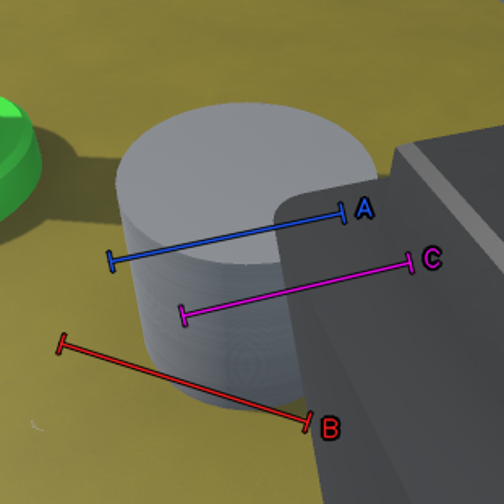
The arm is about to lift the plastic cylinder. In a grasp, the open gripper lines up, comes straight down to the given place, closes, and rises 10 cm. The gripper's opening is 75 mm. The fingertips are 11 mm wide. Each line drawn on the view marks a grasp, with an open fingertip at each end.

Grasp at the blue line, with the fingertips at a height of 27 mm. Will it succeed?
Yes.
